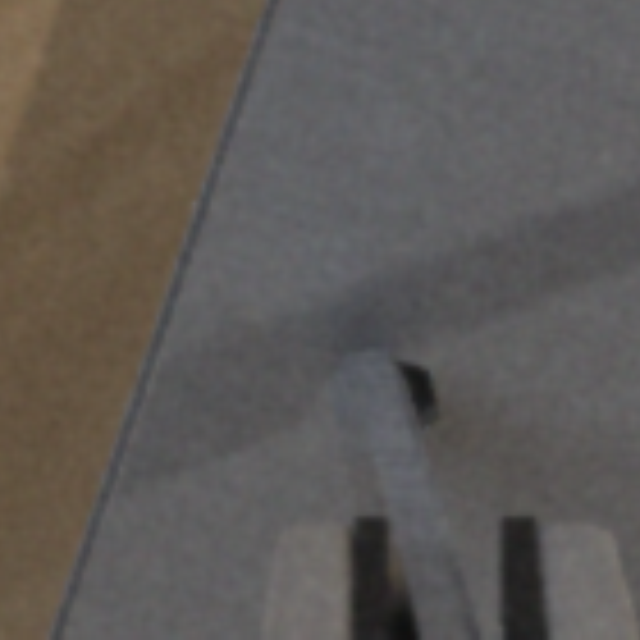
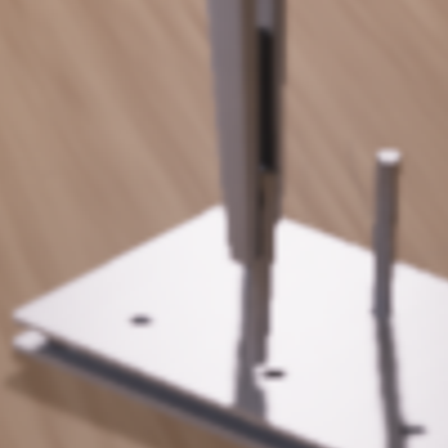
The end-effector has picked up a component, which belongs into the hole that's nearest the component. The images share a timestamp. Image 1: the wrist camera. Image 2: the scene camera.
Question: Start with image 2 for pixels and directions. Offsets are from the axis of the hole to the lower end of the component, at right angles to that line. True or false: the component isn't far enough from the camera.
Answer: True

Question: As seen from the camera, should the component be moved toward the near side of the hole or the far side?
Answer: far

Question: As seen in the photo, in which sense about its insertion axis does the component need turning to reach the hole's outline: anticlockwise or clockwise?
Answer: clockwise

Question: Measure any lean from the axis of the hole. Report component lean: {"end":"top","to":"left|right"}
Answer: {"end":"top","to":"right"}

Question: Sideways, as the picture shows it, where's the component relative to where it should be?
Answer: Too far left

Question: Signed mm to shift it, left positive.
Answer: -2.6 mm

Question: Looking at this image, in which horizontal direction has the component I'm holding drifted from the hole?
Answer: To the left.

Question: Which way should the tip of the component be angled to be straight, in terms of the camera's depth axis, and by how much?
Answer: Away from the camera, 3°

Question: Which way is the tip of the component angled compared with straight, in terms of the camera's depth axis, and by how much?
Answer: Toward the camera, 3°

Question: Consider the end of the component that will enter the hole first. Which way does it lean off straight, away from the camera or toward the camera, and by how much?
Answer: Toward the camera, 3°
